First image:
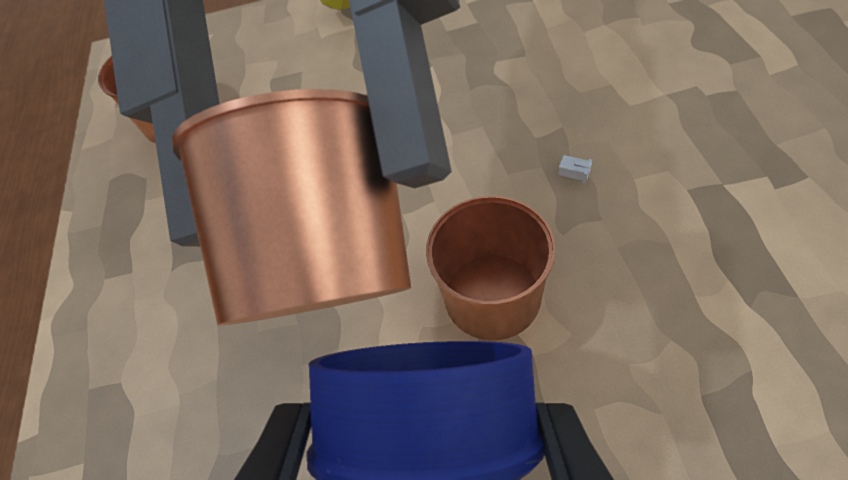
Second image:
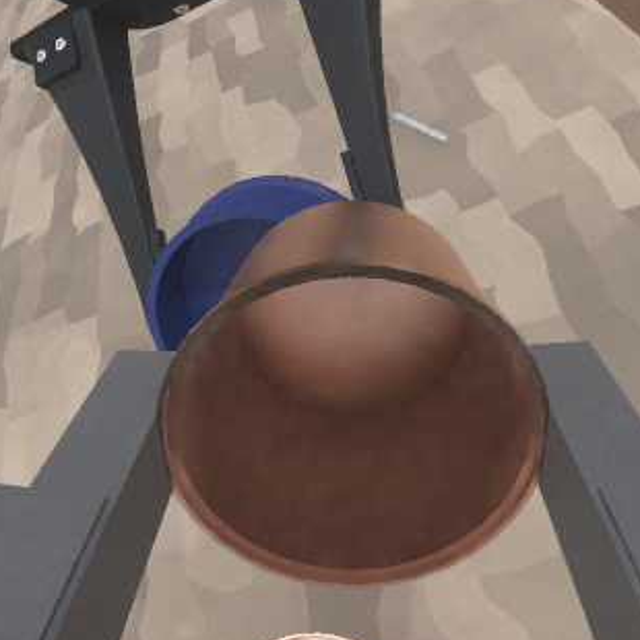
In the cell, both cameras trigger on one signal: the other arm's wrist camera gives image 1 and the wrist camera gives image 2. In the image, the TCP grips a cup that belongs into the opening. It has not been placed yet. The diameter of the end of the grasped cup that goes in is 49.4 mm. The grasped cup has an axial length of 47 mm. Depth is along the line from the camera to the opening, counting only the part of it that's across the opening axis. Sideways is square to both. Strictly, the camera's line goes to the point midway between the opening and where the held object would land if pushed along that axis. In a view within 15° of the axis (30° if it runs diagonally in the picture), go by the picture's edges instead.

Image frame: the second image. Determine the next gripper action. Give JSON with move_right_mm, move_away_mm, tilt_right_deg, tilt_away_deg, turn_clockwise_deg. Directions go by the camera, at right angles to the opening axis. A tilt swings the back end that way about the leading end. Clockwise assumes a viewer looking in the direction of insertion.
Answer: {"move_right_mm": -17.5, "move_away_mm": 18.9, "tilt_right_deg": -7, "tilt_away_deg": 4, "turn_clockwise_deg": 0}
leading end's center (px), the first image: (317, 306)
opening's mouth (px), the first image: (420, 354)
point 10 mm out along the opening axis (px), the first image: (418, 315)
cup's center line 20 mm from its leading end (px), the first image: (304, 231)
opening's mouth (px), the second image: (259, 324)
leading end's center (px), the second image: (353, 318)
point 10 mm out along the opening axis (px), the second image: (246, 343)
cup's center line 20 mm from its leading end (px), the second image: (353, 364)
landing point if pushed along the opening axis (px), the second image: (362, 292)
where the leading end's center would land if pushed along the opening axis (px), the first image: (320, 360)

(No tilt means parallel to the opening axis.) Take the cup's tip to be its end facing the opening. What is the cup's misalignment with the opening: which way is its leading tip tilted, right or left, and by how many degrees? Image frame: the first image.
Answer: Right, 8 degrees

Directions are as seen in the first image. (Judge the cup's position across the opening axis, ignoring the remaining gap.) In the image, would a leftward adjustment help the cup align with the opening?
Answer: No
